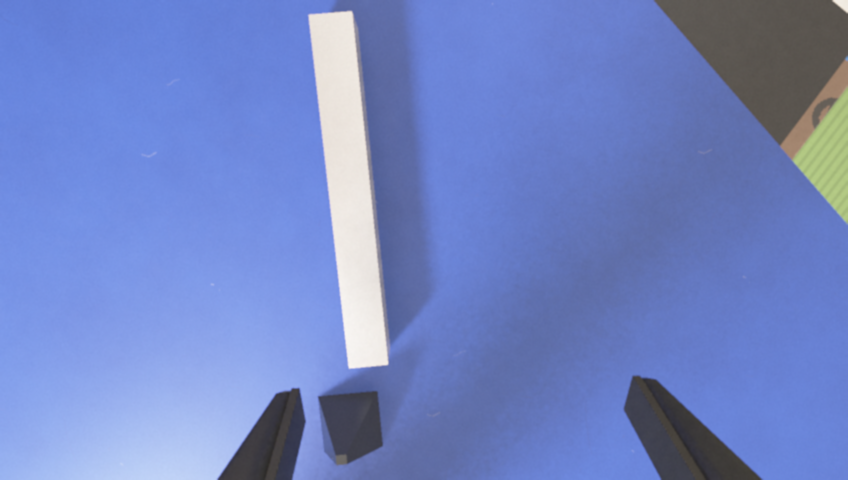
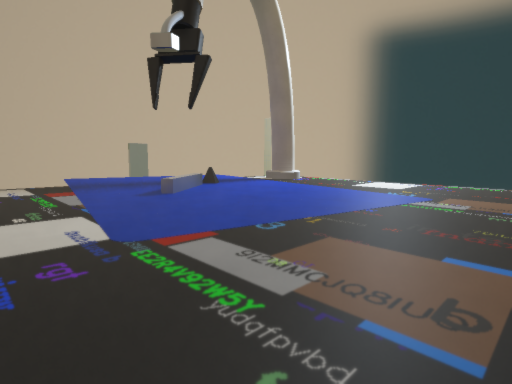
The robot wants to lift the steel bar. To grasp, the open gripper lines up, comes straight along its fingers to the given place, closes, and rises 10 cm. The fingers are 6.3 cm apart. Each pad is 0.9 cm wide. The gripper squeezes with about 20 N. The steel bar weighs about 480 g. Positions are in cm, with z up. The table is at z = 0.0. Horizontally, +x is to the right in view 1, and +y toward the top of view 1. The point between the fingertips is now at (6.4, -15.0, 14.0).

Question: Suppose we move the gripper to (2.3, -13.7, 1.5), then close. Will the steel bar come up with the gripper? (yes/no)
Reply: yes

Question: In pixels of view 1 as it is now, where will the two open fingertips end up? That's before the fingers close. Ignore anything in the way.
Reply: (276, 245) and (414, 241)

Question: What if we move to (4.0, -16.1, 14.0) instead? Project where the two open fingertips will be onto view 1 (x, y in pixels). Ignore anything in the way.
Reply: (180, 459) and (503, 446)
